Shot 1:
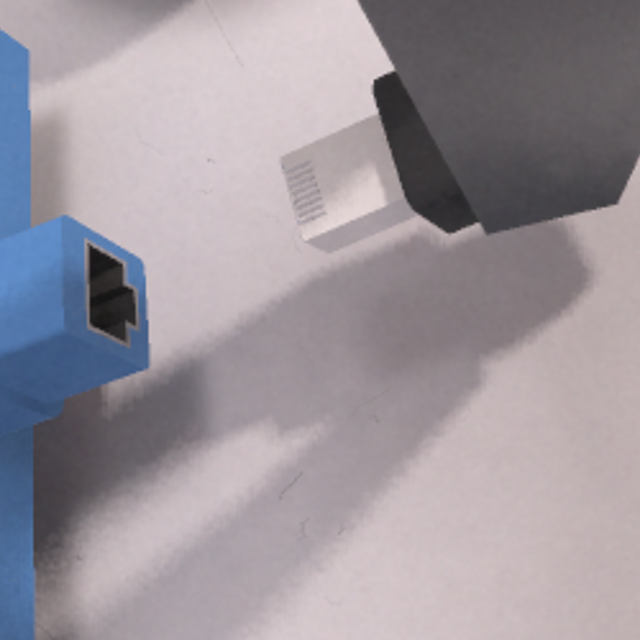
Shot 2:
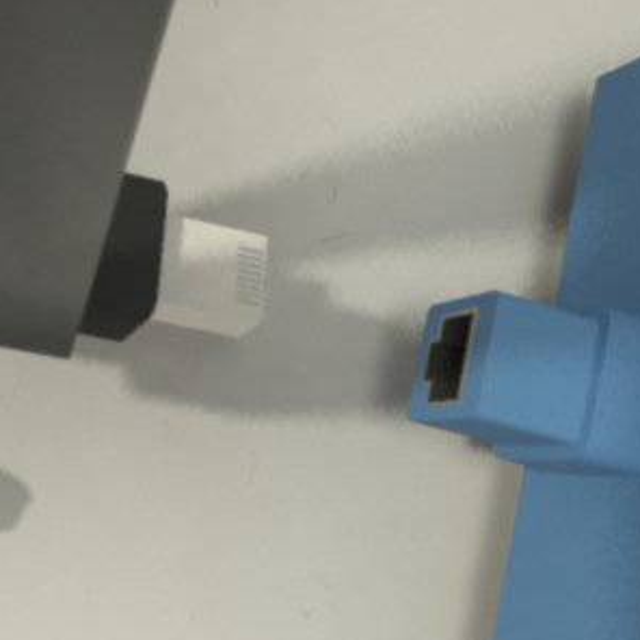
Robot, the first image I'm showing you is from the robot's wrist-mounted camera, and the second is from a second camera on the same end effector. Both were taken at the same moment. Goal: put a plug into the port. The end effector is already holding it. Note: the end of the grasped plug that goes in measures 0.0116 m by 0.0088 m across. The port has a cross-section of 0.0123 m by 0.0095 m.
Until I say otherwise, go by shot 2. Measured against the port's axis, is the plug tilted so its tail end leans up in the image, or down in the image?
down

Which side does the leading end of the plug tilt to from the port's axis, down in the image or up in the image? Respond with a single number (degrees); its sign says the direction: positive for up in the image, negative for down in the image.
3

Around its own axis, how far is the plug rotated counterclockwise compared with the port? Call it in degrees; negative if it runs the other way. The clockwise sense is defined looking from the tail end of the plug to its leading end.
10

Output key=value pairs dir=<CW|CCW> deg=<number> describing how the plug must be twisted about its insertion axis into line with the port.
dir=CW deg=10

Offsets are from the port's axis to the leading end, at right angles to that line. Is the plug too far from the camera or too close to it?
Too close to the camera, by 3.7 mm.

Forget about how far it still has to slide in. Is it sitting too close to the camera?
Yes
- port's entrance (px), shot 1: [107, 293]
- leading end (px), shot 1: [302, 206]
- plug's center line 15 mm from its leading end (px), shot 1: [409, 160]
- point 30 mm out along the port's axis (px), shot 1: [303, 220]
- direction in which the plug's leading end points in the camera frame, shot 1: [-0.91, 0.37, 0.18]
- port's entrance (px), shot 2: [450, 358]
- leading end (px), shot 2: [254, 288]
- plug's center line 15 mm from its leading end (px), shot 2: [145, 264]
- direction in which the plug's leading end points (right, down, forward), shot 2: [0.96, 0.17, 0.24]
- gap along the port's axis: 32.2 mm
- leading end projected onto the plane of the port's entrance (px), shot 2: [469, 349]
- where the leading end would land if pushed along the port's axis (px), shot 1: [86, 288]

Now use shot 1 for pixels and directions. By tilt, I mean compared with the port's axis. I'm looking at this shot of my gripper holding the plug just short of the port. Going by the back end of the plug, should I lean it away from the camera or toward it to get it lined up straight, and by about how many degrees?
Toward the camera, 2°

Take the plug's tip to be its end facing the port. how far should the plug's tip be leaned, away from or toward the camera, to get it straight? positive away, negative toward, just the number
+2°
